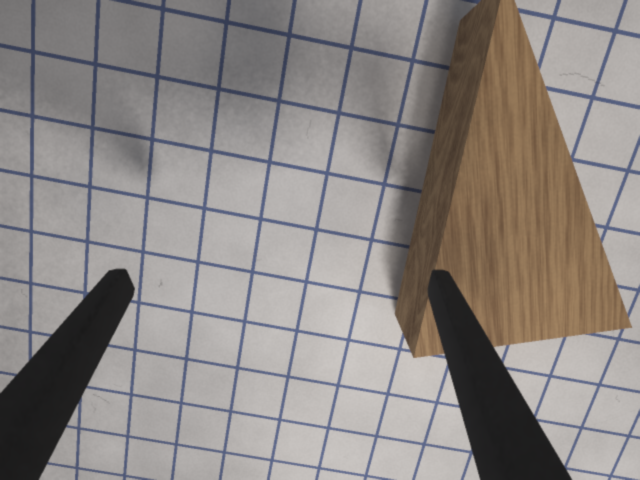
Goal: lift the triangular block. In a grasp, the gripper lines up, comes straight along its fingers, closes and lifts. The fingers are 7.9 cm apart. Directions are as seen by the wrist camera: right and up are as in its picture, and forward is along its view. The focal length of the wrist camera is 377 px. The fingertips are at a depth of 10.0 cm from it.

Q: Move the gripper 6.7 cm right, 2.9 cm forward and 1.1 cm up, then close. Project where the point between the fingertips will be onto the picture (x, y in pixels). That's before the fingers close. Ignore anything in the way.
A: (486, 238)

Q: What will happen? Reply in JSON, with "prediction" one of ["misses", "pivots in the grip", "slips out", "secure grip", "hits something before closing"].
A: {"prediction": "secure grip"}

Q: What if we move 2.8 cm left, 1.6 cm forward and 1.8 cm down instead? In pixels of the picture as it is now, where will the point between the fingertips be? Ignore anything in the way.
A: (192, 333)

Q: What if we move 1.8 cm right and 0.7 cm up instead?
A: (348, 253)

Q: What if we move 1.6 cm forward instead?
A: (285, 274)
